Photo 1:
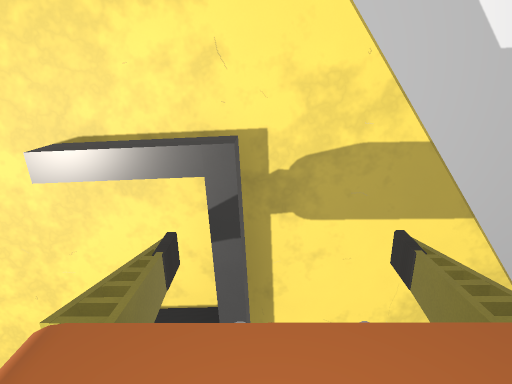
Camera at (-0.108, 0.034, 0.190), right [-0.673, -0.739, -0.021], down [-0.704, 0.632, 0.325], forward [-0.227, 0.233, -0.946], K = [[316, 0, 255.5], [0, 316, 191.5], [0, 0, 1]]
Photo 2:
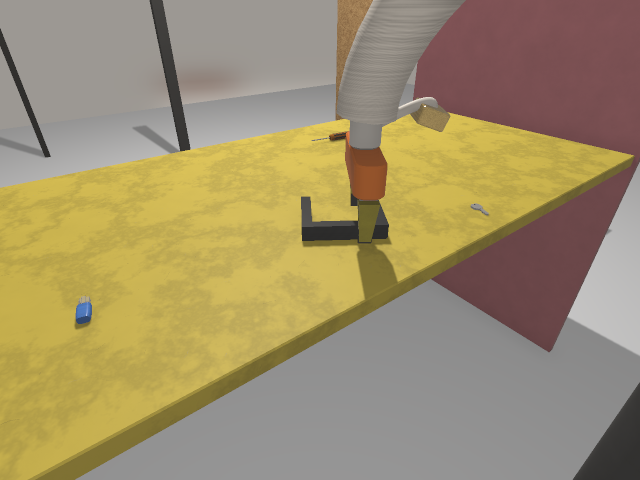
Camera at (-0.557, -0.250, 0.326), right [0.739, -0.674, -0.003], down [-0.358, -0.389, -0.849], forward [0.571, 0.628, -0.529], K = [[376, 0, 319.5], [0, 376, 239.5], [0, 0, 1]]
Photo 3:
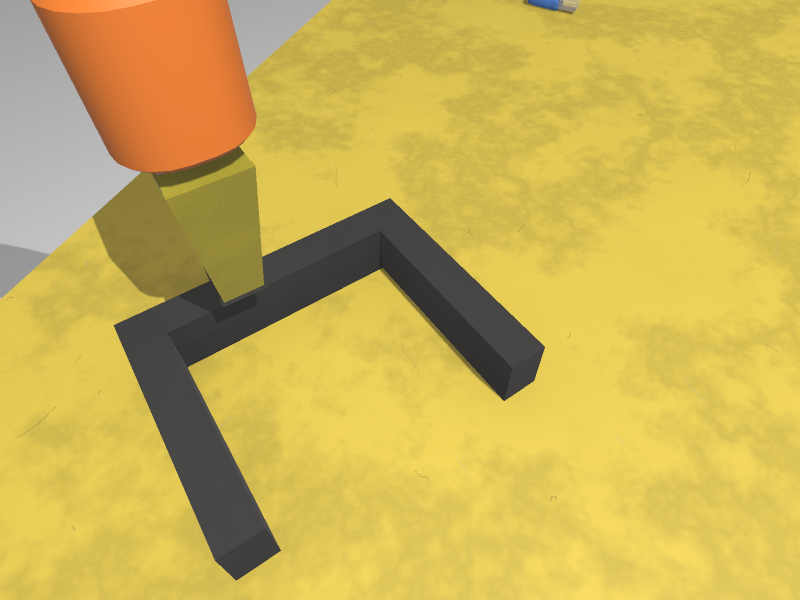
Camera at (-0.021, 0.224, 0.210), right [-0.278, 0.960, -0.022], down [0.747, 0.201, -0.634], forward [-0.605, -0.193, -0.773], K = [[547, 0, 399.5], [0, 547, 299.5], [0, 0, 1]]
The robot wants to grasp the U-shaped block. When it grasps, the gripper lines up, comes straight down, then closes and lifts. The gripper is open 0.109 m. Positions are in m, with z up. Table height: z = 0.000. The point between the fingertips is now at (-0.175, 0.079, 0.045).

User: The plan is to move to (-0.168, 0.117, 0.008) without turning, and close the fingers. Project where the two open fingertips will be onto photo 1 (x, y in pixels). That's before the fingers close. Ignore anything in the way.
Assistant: (147, 247) and (314, 246)

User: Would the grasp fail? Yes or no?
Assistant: No

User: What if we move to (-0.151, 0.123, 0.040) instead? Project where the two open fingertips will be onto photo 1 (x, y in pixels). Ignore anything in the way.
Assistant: (94, 263) and (294, 262)

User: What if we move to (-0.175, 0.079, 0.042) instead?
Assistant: (180, 245) and (389, 243)
